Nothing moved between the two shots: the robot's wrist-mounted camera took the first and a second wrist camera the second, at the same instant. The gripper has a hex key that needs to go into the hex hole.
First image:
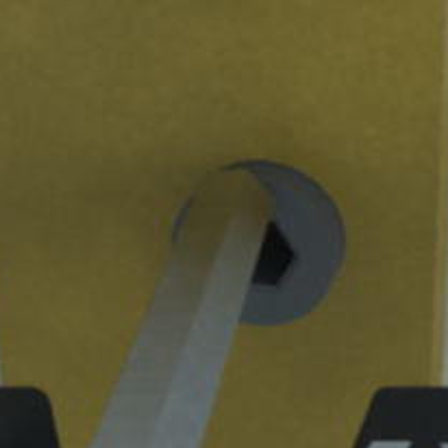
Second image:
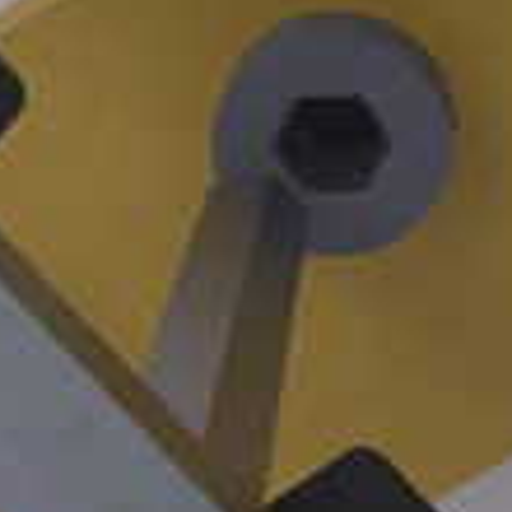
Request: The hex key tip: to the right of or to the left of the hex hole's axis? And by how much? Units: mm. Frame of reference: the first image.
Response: 0.3 mm left
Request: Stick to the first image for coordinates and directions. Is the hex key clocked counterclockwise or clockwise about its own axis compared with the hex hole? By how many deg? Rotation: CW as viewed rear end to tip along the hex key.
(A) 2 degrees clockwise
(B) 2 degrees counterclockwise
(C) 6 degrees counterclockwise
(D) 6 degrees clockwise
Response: C
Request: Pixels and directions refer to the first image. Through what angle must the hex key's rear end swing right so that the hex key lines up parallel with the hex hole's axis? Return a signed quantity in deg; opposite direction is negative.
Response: -4
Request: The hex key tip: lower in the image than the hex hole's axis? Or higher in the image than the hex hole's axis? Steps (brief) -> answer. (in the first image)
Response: Tip at (233, 198), hex hole at (253, 255)
Gap along the axis ≈ 2.5 mm
Pushed straight in, it lands at (240, 189)
Its miss has a component of 66.3 px toward the top of the picture
Scale that way ≈ 8.82 px/mm
Offset = 66.3 / 8.82 = 7.5 mm
Answer: Higher
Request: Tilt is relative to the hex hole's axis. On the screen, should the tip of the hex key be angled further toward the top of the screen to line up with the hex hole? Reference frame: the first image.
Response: No
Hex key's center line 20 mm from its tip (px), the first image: (192, 313)
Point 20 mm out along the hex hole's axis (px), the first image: (194, 345)
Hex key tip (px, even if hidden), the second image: (251, 225)
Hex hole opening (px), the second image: (332, 148)
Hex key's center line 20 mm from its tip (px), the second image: (226, 316)
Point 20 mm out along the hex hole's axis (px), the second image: (300, 272)
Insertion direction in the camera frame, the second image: [-0.06, -0.36, 0.93]
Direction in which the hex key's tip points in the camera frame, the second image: [-0.14, -0.21, 0.97]
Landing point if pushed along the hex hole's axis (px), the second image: (256, 210)
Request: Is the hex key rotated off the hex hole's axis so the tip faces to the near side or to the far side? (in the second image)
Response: Far side
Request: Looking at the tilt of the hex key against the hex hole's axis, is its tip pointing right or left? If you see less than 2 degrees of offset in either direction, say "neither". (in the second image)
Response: neither
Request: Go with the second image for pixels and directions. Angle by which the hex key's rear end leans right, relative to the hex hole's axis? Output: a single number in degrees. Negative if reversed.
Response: 1
